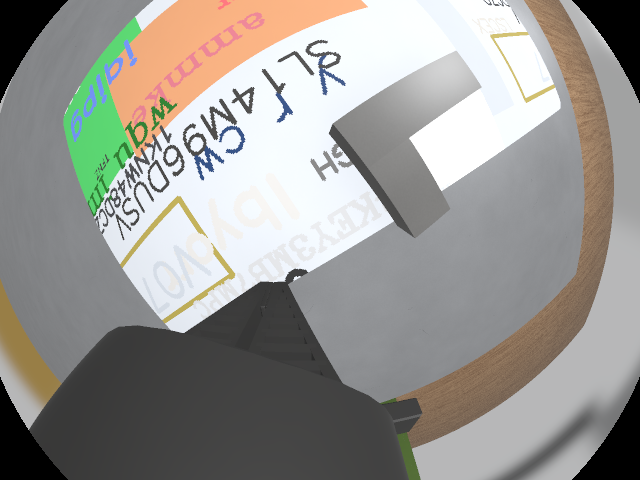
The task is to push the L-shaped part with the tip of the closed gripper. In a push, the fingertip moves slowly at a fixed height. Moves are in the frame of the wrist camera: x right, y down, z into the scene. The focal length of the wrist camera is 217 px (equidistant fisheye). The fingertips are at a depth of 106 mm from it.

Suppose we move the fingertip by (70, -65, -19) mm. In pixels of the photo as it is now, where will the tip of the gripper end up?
(420, 154)

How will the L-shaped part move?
It slides, and turns counterclockwise by about 25° (seen from above).

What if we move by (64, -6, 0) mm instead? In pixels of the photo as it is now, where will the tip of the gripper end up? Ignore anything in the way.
(398, 278)

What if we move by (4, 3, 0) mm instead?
(282, 295)
